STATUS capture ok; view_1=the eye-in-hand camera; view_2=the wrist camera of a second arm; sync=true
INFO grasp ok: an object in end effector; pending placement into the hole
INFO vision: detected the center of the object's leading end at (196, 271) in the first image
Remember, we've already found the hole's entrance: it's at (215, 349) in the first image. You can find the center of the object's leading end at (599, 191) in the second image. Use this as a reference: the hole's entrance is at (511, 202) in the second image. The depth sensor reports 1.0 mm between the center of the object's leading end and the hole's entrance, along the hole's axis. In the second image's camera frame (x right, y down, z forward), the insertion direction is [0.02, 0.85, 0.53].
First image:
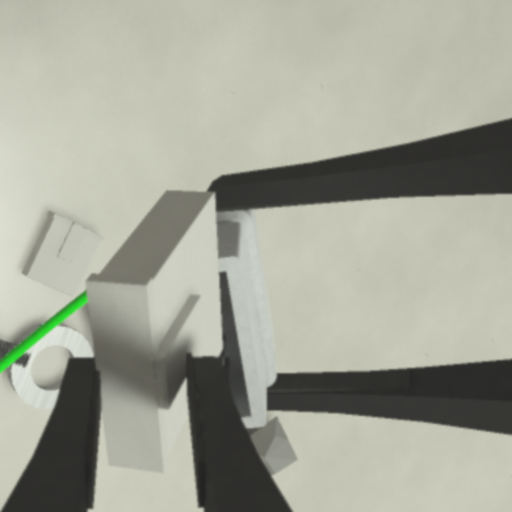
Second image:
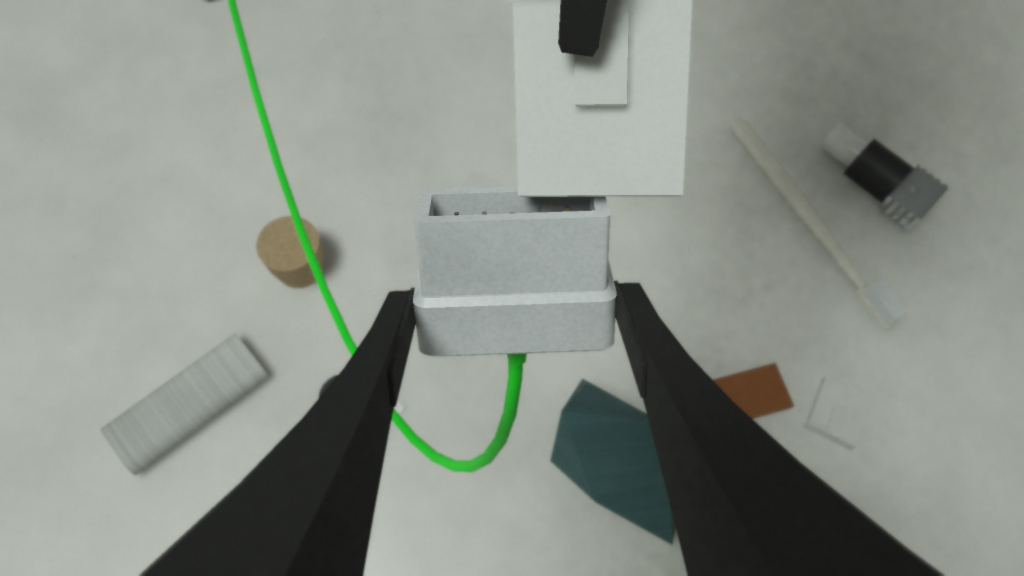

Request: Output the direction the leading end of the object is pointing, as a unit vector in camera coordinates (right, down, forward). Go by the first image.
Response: [0.32, -0.50, 0.80]
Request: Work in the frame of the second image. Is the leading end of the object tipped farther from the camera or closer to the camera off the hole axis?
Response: closer
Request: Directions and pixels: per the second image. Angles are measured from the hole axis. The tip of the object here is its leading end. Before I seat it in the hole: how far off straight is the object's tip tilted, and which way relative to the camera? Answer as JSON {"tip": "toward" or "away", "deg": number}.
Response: {"tip": "toward", "deg": 12}
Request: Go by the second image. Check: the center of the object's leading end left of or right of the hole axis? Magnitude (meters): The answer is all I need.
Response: right, 0.0132 m
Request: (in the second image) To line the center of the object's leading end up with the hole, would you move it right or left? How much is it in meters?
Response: left, 0.0132 m
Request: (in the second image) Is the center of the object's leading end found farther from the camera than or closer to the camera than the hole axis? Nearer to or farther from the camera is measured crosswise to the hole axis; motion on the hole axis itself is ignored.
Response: farther
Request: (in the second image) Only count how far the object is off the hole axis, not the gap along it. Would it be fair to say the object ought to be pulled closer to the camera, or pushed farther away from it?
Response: pulled
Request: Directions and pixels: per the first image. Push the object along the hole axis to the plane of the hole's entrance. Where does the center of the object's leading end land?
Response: (196, 267)
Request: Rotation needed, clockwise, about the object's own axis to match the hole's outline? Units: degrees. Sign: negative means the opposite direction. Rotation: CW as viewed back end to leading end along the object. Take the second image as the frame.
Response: -7
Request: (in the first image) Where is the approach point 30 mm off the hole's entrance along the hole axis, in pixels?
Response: (202, 470)
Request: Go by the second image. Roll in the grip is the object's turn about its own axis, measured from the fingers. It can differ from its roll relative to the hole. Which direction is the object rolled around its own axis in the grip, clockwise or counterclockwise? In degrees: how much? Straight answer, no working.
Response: counterclockwise, 5°
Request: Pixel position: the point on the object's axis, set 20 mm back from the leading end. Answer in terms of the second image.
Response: (601, 53)
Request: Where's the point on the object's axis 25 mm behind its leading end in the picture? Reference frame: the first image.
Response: (138, 362)
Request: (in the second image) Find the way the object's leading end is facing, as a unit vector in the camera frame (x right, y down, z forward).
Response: [0.02, 0.94, 0.34]
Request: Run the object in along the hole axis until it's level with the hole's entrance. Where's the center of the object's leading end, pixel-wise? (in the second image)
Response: (599, 198)
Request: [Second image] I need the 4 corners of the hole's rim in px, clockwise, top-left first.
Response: (432, 194), (590, 189), (595, 210), (428, 216)
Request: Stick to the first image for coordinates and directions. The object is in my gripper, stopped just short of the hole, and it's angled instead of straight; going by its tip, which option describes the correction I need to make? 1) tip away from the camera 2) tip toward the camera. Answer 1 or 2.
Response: 1
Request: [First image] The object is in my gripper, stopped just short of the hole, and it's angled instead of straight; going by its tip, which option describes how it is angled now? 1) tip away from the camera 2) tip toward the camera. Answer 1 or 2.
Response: 2
